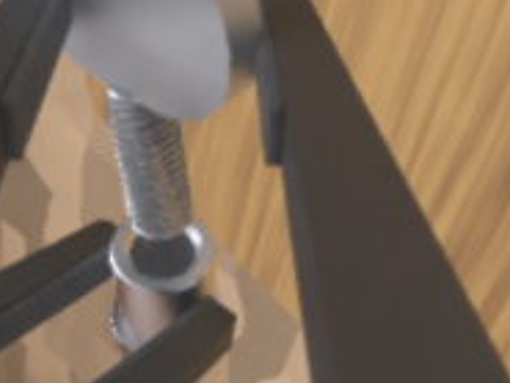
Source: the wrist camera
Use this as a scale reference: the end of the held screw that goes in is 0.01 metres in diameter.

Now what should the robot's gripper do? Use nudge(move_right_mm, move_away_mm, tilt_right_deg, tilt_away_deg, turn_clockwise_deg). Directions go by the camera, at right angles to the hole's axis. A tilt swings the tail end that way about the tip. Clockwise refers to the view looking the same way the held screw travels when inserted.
nudge(-0.3, -1.9, 3, -9, 0)
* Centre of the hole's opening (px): (162, 247)
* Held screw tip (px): (161, 218)
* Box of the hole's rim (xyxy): [129, 222, 195, 274]
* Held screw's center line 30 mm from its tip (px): (135, 54)
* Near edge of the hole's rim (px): (165, 274)
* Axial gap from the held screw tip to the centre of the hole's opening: 5 mm
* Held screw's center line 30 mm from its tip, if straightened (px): (150, 75)
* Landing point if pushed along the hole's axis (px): (163, 238)
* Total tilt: 10 deg
